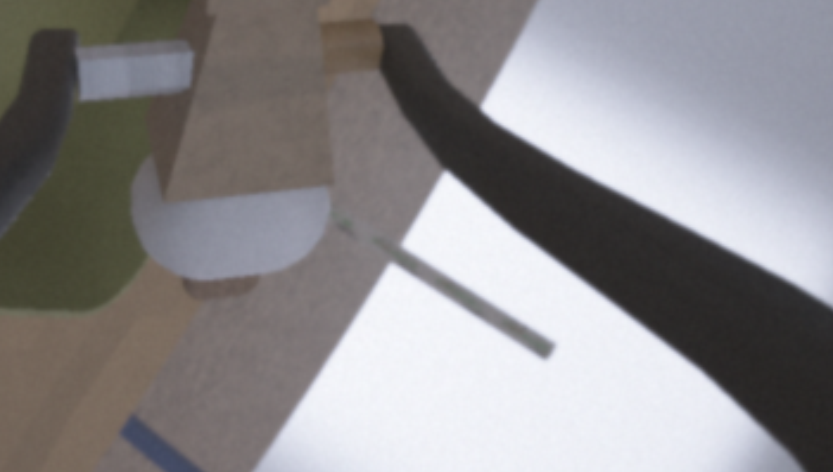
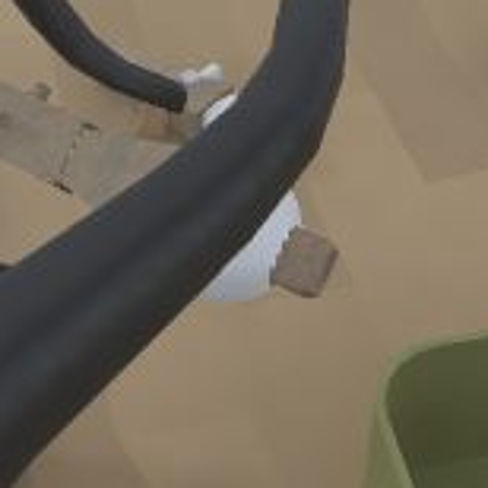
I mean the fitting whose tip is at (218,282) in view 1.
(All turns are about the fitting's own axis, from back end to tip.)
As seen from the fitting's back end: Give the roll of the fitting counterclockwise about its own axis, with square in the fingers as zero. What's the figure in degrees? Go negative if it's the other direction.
8
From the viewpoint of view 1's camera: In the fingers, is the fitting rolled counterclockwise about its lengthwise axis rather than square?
yes
